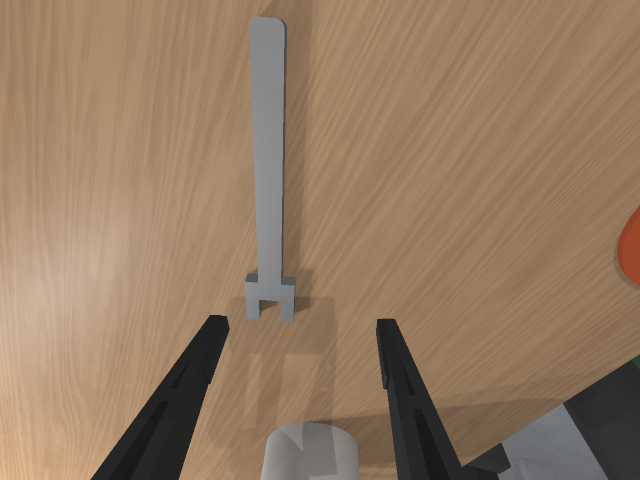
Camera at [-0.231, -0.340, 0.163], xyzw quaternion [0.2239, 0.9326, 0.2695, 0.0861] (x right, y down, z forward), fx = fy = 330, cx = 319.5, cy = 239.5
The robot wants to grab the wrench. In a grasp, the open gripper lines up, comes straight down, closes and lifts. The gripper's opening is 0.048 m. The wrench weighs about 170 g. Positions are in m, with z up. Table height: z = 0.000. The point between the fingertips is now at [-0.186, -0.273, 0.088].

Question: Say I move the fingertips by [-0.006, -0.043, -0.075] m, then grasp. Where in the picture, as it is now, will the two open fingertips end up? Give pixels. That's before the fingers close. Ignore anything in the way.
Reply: [228, 133] and [334, 133]

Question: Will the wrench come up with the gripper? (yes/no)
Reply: no
